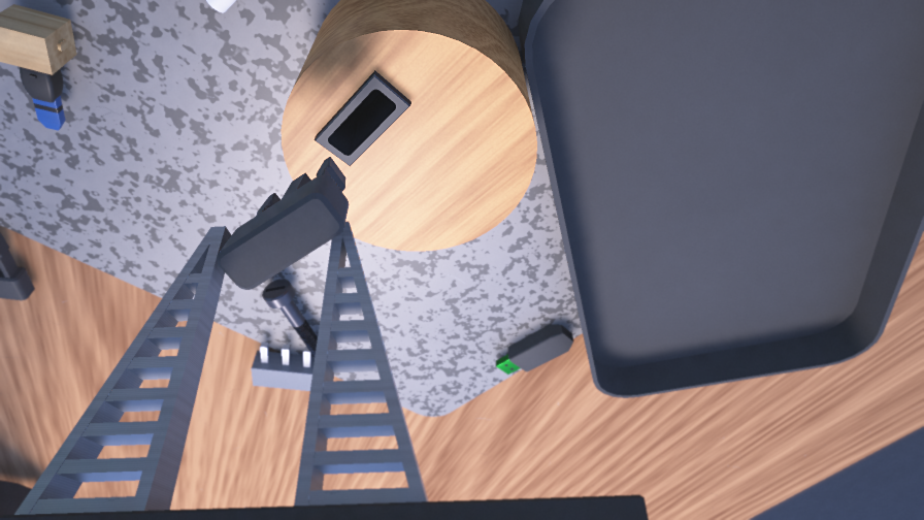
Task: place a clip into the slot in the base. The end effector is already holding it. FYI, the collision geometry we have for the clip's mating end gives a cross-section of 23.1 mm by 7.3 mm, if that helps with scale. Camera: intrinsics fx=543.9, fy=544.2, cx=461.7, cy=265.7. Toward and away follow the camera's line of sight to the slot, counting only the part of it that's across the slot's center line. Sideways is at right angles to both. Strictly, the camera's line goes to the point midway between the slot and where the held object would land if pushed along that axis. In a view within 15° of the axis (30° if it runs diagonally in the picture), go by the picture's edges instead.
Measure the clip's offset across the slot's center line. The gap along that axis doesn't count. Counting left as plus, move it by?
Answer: -9.6 mm

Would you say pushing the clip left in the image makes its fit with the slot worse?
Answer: Yes

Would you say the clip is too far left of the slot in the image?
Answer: Yes

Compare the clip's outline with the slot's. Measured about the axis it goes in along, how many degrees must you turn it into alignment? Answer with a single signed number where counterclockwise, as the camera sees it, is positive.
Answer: +16 degrees

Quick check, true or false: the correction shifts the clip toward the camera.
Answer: True

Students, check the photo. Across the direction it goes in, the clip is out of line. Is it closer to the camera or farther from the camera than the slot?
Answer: Farther

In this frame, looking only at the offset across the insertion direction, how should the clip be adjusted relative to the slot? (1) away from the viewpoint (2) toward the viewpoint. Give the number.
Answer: 2

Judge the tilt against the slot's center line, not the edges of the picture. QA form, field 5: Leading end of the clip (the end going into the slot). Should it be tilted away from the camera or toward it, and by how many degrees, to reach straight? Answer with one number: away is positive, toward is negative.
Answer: -21°

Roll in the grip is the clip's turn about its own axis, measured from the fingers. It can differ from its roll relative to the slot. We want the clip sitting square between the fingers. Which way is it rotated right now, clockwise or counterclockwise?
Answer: Right now it's rotated counterclockwise, by 28°.
